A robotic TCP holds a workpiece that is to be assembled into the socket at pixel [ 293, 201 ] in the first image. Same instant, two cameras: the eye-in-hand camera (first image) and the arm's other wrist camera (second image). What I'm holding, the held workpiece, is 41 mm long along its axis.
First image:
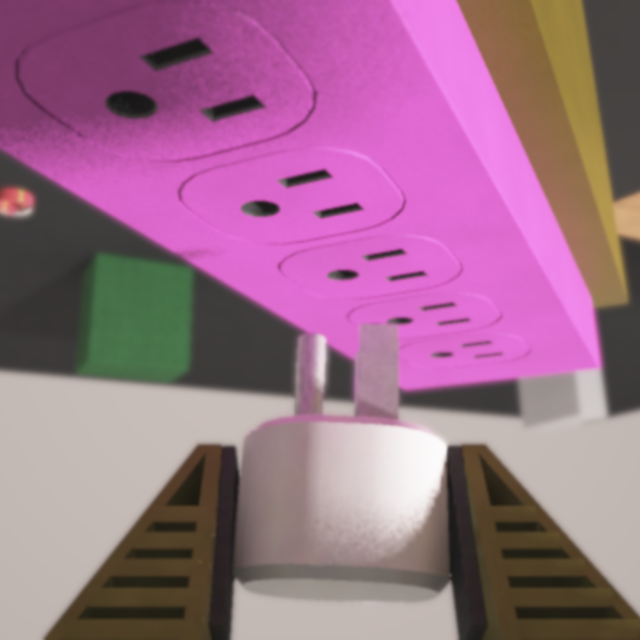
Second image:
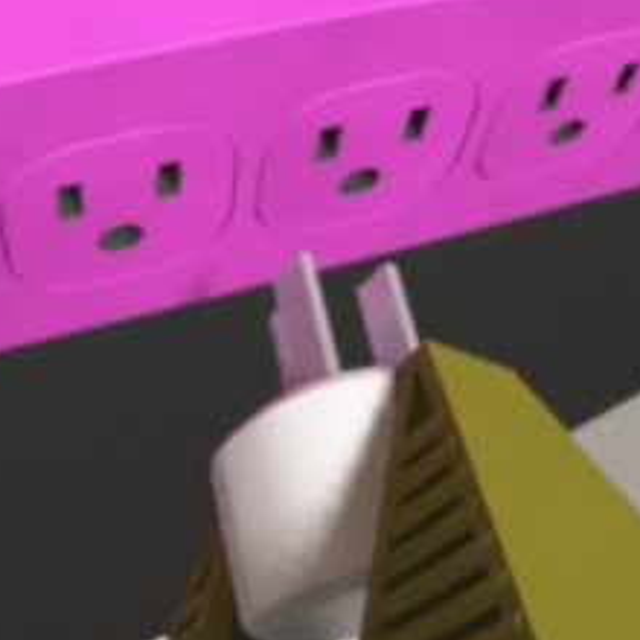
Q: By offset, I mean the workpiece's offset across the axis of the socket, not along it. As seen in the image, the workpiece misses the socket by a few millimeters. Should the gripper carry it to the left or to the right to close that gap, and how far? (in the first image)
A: To the left, 8.3 mm

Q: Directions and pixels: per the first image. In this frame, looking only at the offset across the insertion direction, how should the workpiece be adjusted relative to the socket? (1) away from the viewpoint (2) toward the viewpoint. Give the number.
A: 2

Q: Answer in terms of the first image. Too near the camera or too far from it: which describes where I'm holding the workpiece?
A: Too far from it.

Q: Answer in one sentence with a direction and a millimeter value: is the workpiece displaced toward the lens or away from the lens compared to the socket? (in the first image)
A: It is displaced 18.0 mm away from the lens.

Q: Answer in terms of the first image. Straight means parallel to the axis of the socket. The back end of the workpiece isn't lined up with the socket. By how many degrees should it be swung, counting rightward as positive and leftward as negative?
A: +3°

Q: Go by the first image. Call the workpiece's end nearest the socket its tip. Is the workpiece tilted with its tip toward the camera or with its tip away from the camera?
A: It's tilted 7° with its tip away from the camera.

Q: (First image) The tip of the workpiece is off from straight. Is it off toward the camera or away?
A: away

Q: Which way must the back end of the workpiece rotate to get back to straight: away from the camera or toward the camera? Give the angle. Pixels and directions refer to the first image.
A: Away from the camera, 7°

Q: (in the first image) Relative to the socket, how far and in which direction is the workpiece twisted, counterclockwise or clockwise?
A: It's twisted 25° clockwise.

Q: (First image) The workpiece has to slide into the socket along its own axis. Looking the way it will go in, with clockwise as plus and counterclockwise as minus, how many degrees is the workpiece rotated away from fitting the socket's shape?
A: +25°

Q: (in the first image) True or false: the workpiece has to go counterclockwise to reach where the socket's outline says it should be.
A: True.
